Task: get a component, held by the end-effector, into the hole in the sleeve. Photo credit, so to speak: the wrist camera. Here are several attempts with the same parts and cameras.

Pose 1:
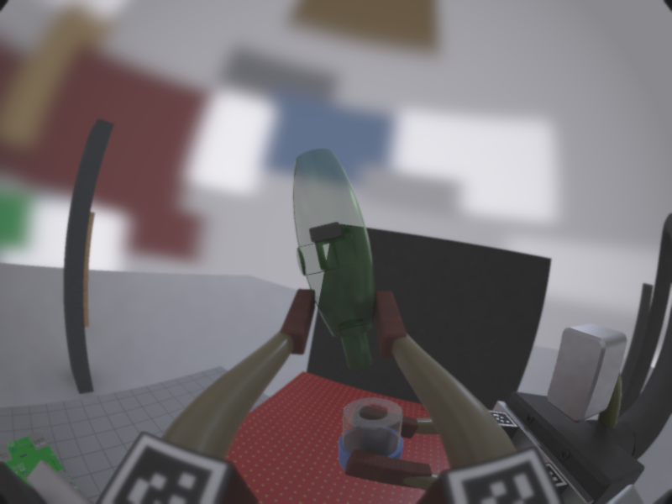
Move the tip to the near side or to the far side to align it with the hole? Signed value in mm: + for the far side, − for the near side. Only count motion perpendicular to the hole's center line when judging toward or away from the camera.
-8.6

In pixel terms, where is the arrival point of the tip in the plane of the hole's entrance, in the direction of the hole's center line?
[359, 399]

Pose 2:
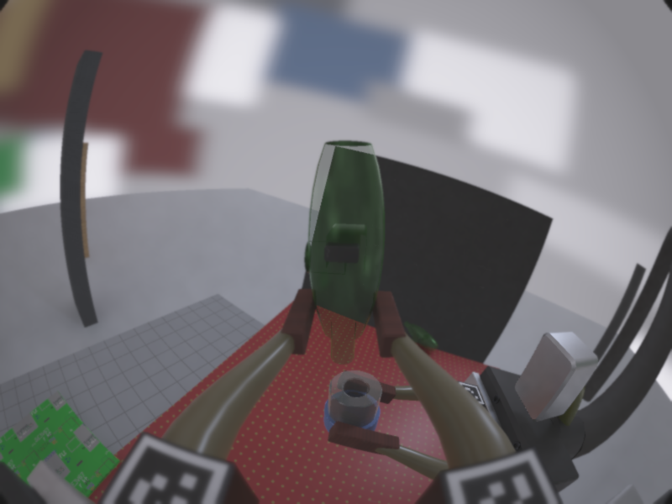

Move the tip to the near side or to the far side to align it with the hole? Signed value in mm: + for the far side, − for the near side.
-6.0

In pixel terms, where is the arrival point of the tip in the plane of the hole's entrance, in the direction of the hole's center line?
[340, 375]

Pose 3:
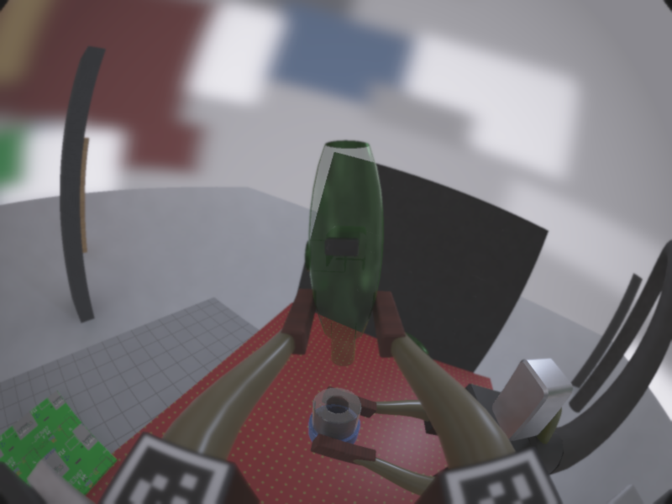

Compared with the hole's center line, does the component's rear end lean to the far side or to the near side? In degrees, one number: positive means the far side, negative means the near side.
+4

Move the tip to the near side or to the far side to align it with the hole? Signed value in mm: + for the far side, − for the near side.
-2.8

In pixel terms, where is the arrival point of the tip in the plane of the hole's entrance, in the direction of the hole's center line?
[337, 399]

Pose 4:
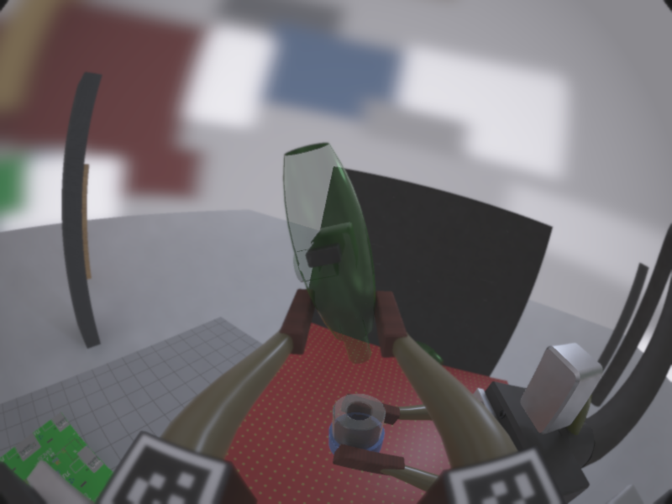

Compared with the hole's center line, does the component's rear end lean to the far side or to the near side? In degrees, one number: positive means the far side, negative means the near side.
-5

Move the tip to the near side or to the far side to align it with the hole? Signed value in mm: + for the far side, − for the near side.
-11.0

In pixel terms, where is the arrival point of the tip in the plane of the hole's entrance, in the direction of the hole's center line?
[357, 392]

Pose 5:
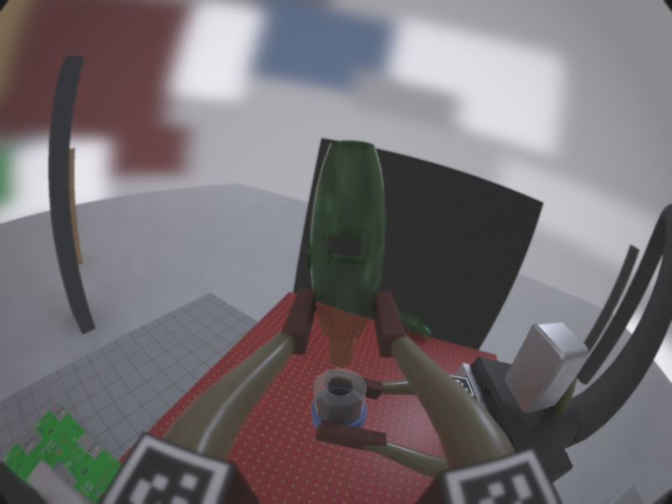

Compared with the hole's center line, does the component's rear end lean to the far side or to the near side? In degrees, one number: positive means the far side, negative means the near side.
+7

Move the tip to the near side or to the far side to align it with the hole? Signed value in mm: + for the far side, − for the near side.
-3.9

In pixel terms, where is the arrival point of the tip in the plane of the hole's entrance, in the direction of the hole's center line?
[339, 378]

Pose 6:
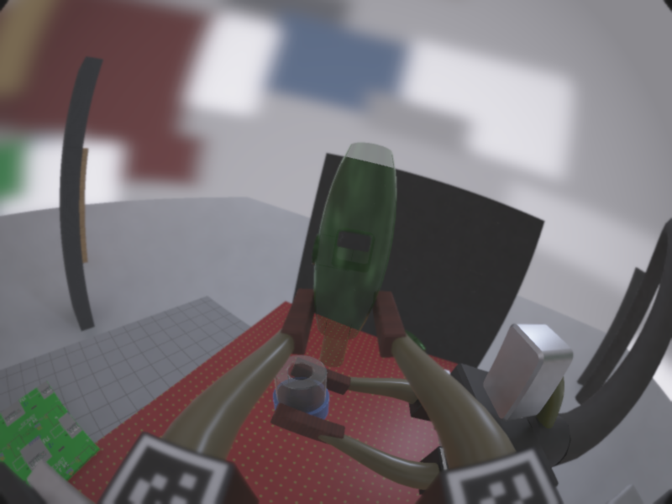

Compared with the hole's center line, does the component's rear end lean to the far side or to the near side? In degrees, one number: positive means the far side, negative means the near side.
+6

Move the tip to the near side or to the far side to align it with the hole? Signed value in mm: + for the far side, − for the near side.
+1.3

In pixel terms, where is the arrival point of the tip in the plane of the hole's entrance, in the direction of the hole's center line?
[330, 373]

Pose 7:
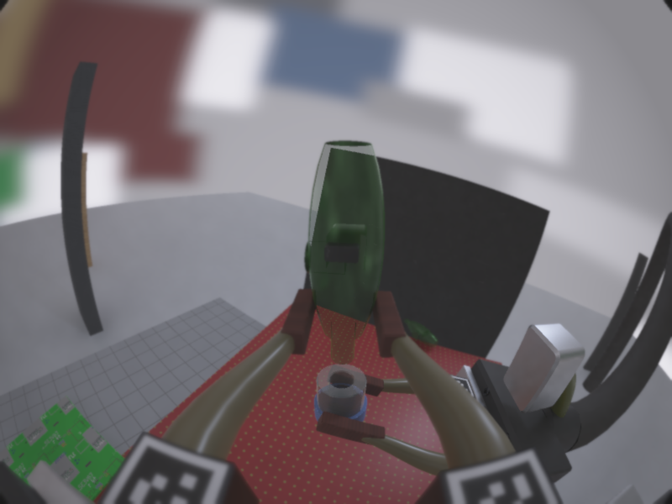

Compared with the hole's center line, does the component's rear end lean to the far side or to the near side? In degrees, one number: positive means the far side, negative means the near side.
0

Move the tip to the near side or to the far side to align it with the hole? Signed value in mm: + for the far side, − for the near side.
0.0

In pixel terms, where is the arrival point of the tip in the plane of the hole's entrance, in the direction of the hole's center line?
[341, 379]

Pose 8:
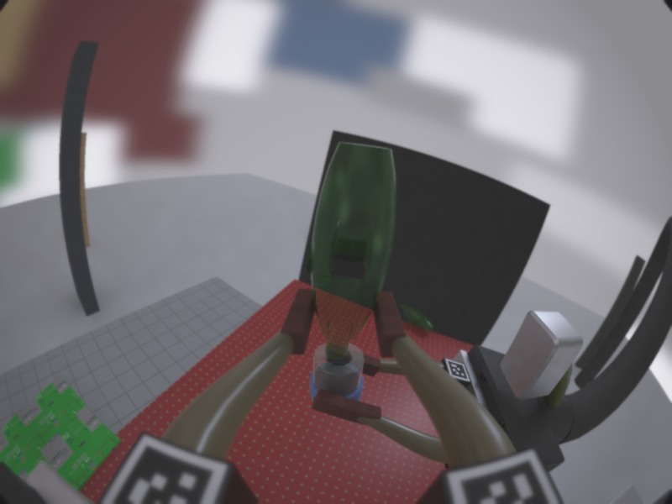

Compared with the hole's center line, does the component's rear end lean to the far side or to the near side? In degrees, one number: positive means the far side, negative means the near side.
-5

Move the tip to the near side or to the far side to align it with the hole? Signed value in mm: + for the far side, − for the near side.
+0.7

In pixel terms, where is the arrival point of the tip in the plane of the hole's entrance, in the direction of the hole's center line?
[335, 357]
